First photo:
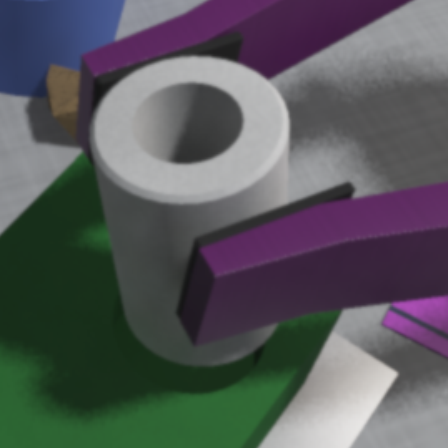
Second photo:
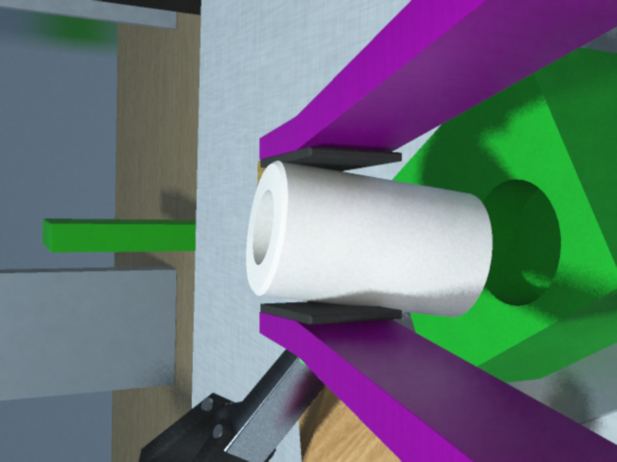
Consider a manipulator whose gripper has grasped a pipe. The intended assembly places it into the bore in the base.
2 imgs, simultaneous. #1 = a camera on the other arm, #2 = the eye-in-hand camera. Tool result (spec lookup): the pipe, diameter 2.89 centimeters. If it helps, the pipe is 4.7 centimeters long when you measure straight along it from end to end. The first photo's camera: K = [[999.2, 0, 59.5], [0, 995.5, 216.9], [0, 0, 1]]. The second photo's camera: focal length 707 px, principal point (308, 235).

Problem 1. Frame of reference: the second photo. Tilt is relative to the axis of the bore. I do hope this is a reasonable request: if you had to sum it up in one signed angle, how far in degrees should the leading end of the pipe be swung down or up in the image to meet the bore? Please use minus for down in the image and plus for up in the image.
+8°
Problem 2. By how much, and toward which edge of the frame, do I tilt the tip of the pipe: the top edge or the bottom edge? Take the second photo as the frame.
8° toward the top edge
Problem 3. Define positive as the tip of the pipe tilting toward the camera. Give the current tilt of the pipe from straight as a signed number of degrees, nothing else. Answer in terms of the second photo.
7
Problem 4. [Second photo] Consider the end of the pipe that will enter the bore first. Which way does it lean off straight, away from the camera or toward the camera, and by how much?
Toward the camera, 7°
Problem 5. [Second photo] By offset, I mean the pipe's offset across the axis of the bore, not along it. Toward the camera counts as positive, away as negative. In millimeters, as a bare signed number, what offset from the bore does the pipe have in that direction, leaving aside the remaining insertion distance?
-1.1
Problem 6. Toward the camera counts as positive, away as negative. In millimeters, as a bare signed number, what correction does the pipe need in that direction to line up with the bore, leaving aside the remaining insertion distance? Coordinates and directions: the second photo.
1.1
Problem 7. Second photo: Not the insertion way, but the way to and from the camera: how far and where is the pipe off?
1.1 mm too far from the camera
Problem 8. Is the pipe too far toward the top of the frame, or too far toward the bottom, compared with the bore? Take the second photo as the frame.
Too far toward the bottom
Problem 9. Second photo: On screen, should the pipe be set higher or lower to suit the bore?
higher
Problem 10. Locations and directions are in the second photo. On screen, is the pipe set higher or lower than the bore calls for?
lower
